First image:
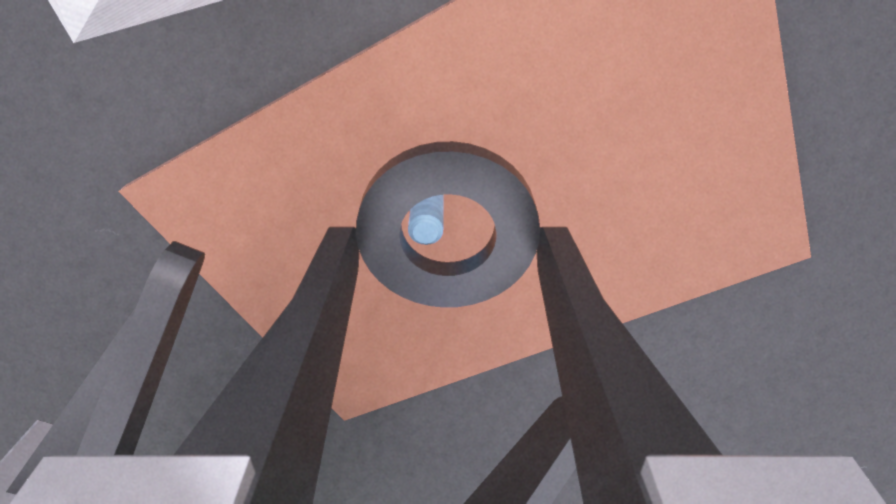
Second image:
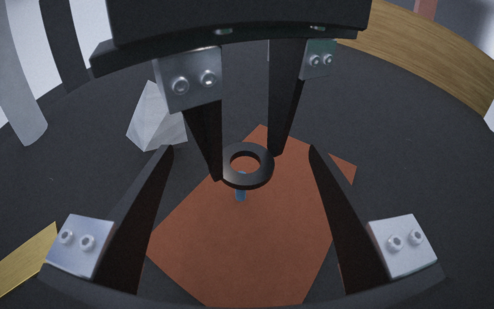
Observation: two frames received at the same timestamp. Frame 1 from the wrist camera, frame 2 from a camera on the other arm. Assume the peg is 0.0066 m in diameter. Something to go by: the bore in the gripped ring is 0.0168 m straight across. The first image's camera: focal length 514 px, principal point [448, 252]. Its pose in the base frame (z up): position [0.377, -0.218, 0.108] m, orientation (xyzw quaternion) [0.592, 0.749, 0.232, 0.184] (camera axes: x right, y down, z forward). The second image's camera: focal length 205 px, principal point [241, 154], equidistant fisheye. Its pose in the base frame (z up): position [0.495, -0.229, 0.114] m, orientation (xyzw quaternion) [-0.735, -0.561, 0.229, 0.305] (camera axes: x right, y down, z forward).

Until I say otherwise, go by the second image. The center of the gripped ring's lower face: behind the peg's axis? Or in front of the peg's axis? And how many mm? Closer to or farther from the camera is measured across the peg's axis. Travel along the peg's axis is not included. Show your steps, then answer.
The second image: leading end at [245, 167], peg at [240, 174]
The first image: leading end at [447, 224], peg at [425, 232]
Let g be the gap along the axis, d the offset away from the second image's camera, and s the offset to the right in the second image
s ≈ 2.3 mm
In the second image it looks 4.1 mm out along the axis: 0.63 g + 0.78 d - 0.01 s = 4.1
In the first image it looks -1.9 mm out along the axis: 0.54 g - 0.76 d + 0.36 s = -1.9
Solving: g = 1.1 mm, d = 4.4 mm
Answer: 4.4 mm behind
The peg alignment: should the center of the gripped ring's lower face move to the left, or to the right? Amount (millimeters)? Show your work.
Leading end at [245, 167], peg at [240, 174]
Gap along the axis ≈ 1.1 mm
Pushed straight on, it lands at [245, 168]
Its miss has a component of 4.2 px to the right
Scale that way ≈ 1.82 px/mm
Offset = 4.2 / 1.82 = 2.3 mm
Answer: 2.3 mm left
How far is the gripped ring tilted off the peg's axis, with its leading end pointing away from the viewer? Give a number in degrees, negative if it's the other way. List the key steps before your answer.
If it were straight, the gripped ring would be seen about 41° from end-on
It's seen about 41° from end-on
Its back end leans 41 - 41 = 0°
Answer: 0
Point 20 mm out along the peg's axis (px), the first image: [420, 302]
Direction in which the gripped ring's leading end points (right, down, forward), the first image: [0.00, -0.57, 0.82]
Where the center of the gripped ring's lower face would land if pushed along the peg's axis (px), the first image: [447, 220]
